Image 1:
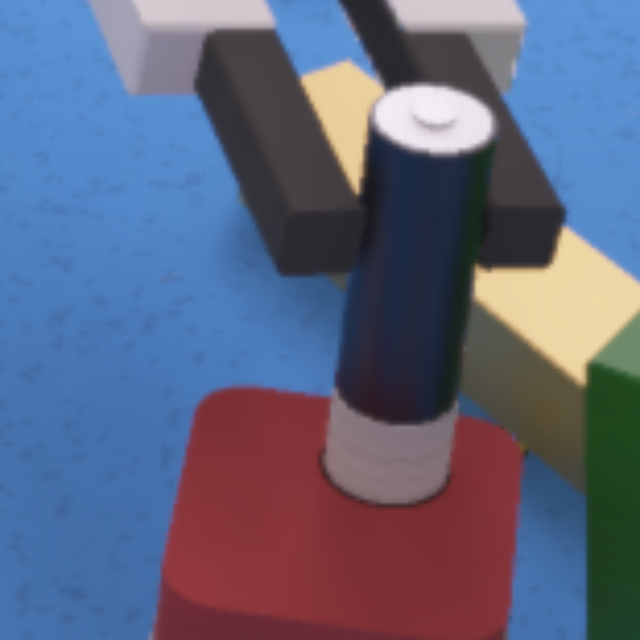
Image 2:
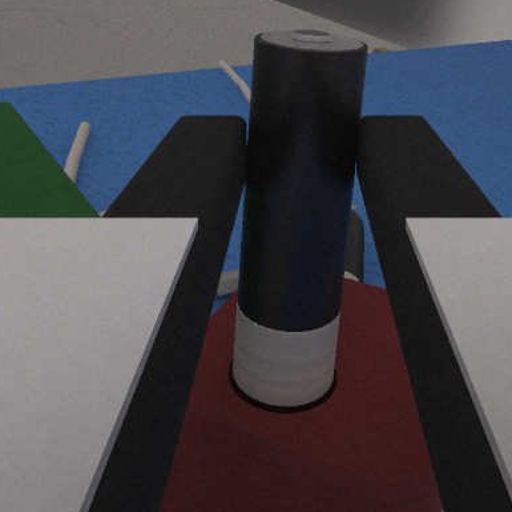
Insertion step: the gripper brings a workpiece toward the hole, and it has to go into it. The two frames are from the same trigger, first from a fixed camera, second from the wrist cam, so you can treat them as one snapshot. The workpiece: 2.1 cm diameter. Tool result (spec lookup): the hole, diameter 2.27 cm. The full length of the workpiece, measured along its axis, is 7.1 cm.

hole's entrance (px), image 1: [385, 466]
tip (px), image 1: [385, 466]
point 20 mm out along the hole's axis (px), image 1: [399, 370]
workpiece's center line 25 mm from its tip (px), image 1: [402, 346]
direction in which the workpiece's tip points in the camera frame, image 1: [-0.12, 0.87, 0.48]
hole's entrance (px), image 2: [283, 373]
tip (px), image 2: [283, 371]
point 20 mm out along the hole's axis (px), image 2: [289, 286]
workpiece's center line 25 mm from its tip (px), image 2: [292, 262]
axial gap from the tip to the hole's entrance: 0.0002 m
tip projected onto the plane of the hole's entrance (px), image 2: [282, 372]
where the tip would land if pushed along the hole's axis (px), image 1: [385, 467]
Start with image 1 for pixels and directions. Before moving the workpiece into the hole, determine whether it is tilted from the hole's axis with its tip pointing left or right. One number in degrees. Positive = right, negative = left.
0
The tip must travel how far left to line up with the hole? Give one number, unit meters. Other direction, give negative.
0.0001
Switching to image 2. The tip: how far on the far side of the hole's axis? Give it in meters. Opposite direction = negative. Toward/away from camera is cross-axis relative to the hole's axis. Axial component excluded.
0.0003
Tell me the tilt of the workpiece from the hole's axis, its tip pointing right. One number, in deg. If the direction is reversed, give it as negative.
0
